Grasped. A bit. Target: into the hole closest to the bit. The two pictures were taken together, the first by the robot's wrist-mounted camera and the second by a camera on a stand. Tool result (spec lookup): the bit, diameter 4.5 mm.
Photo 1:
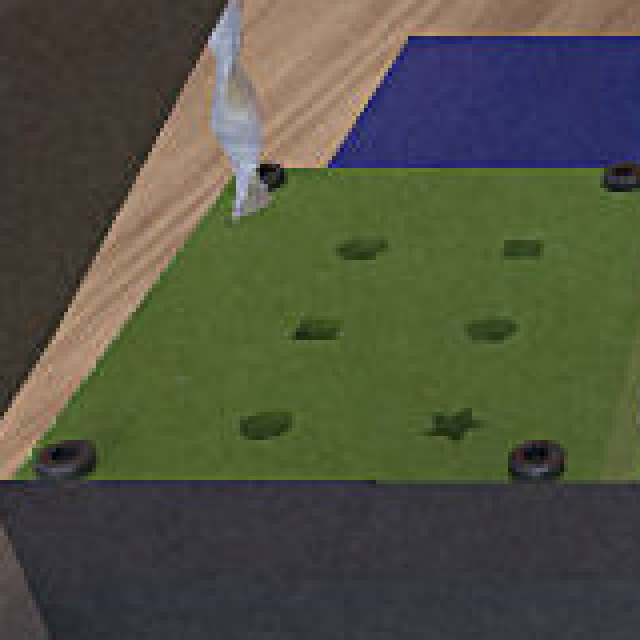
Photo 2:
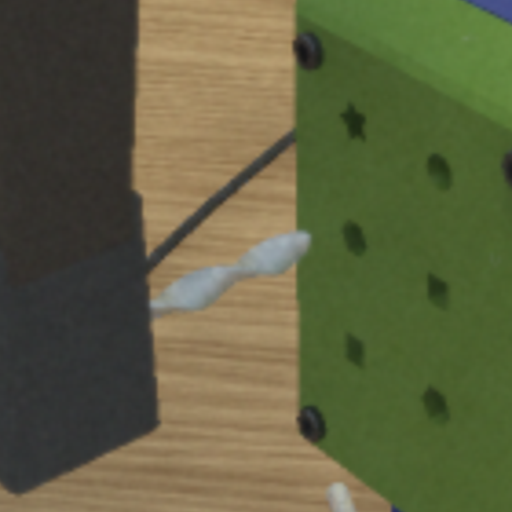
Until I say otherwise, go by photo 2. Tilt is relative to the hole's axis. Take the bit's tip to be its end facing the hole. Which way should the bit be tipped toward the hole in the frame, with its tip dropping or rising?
dropping
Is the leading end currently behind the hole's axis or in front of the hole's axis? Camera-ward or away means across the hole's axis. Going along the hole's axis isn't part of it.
behind
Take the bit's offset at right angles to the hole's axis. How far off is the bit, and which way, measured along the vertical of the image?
2.0 mm toward the bottom
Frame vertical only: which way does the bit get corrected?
Toward the top
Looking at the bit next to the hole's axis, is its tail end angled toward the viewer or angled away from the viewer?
toward
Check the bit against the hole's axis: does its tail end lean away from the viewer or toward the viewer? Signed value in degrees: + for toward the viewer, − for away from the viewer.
2.8
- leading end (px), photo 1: [251, 207]
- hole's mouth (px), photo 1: [266, 424]
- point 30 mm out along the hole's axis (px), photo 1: [236, 130]
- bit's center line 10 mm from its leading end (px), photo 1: [235, 107]
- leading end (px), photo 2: [302, 244]
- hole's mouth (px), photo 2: [439, 172]
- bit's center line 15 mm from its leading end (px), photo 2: [199, 289]
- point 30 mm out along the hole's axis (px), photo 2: [239, 250]
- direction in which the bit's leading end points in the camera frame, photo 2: [0.67, -0.22, 0.71]
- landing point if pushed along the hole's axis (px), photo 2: [440, 189]
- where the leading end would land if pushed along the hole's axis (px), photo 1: [272, 410]
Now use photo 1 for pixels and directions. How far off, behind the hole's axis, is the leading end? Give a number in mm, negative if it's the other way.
2.3
